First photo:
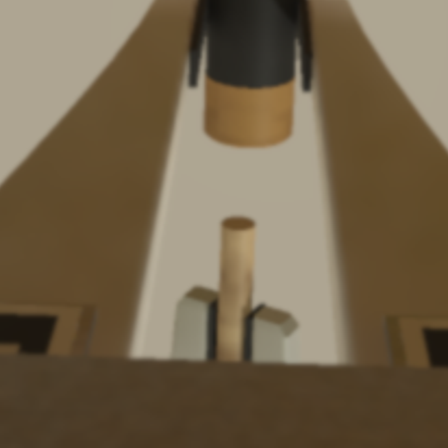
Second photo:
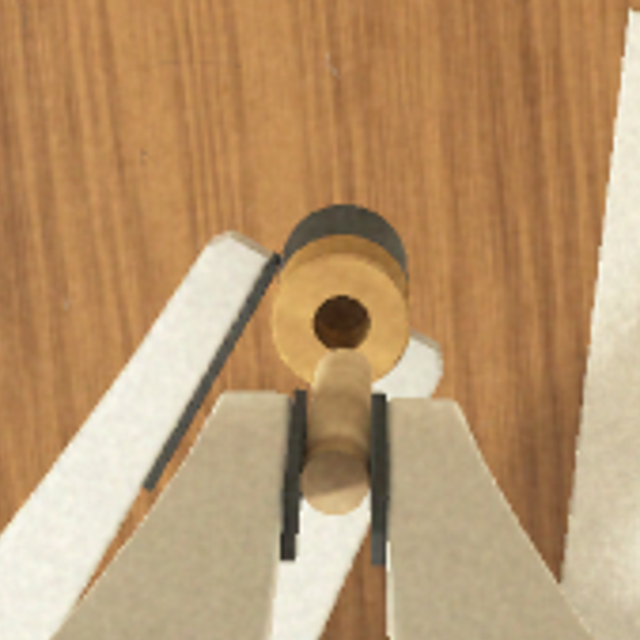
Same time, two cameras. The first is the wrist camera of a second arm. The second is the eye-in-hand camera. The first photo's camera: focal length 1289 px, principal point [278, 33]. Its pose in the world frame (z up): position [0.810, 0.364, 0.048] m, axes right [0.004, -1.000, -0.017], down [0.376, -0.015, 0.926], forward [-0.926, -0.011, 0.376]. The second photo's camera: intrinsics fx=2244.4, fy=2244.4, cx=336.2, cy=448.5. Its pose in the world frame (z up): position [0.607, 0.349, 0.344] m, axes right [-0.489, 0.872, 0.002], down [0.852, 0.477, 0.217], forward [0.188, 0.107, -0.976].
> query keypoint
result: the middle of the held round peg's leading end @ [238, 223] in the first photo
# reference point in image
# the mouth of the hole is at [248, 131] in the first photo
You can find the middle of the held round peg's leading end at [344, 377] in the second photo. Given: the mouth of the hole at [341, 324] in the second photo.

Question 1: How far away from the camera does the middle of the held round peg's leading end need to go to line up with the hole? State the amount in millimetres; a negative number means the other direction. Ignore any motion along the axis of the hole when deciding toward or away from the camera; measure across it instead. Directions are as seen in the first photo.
0.9

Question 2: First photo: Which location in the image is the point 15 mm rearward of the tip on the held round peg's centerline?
[235, 312]

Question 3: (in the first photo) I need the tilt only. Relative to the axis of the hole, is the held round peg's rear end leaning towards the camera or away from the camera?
towards

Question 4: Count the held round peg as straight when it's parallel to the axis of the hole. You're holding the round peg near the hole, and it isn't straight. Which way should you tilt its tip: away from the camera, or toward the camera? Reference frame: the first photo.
toward

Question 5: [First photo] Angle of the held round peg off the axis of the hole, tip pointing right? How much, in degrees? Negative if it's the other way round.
0.0

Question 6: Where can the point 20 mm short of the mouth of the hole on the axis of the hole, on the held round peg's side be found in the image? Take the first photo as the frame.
[243, 251]

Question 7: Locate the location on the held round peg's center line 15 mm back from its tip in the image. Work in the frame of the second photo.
[339, 430]

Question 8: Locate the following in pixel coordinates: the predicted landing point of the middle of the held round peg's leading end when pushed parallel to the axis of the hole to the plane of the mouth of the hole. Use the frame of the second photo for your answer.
[345, 337]

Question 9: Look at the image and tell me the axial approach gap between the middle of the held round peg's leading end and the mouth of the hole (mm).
14.7

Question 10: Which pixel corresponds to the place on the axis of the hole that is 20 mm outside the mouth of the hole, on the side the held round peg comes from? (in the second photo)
[339, 379]

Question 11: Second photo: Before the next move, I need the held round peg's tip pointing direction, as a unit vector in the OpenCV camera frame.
[0.03, -0.32, 0.95]

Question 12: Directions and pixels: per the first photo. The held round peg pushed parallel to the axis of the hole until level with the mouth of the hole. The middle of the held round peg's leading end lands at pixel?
[241, 134]

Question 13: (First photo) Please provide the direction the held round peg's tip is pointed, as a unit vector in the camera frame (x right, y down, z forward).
[0.04, -0.96, -0.27]
